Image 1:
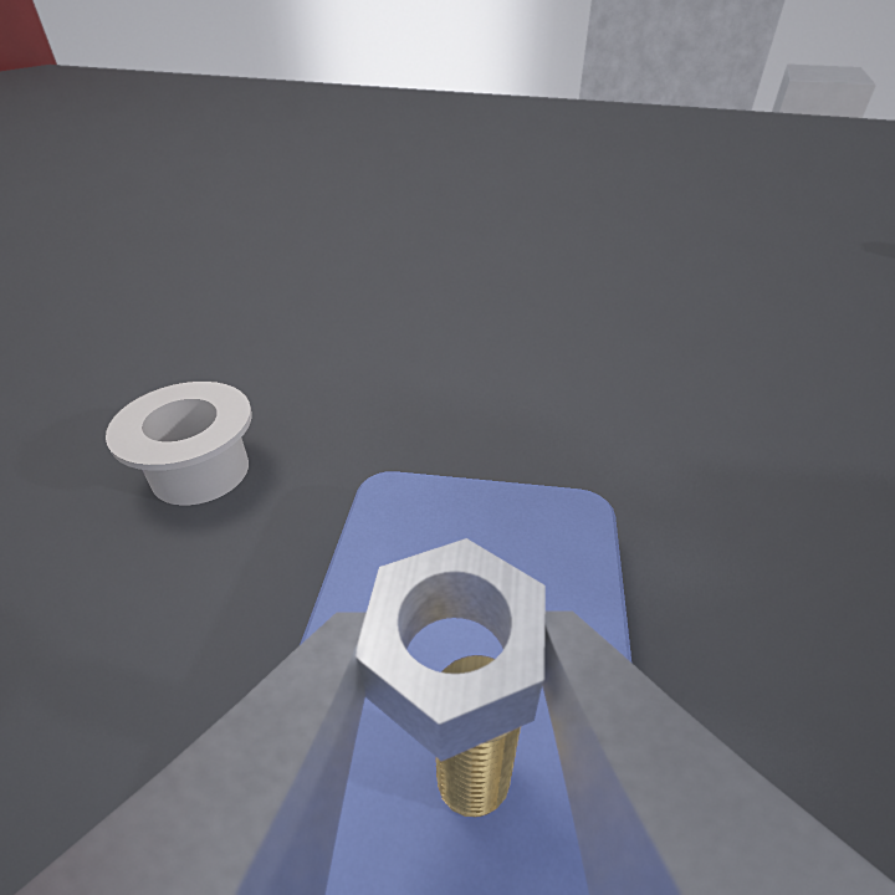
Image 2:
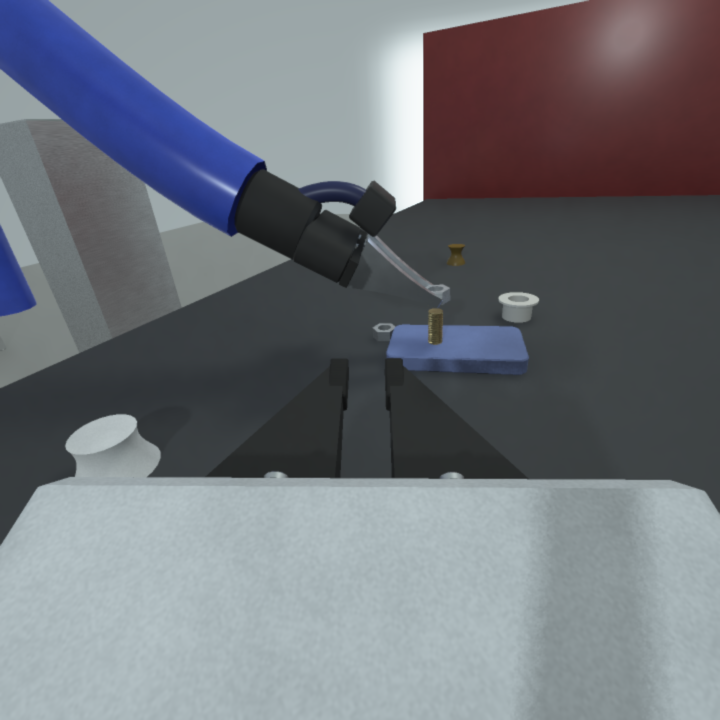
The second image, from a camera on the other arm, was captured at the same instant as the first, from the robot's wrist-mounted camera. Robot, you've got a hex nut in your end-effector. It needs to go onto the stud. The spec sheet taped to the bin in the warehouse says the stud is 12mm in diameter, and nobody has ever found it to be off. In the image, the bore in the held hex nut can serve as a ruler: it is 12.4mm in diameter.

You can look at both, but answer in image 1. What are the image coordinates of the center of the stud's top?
(478, 695)
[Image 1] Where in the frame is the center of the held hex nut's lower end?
(455, 663)
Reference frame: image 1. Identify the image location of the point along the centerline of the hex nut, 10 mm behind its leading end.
(454, 619)
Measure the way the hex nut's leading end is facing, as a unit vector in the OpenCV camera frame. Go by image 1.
[0.02, 0.73, 0.69]
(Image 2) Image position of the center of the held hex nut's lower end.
(435, 301)
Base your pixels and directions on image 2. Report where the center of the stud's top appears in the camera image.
(435, 310)
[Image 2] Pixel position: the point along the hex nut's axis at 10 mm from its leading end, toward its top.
(435, 288)
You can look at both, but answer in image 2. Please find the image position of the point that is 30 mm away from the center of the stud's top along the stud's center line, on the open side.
(436, 273)
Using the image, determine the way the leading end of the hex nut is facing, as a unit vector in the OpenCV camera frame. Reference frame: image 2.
[0.11, 0.88, 0.46]
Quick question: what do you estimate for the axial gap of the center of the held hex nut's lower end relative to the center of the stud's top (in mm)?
7.1
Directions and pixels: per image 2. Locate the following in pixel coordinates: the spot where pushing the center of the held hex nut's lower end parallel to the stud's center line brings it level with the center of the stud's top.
(435, 309)
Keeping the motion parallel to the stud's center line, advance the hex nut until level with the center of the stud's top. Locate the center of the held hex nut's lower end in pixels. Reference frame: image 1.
(454, 692)
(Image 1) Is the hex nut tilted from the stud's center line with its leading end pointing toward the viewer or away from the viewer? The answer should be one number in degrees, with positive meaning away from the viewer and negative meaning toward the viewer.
2.2
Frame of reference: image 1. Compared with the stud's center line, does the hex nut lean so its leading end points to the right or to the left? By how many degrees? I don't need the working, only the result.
0.5° right
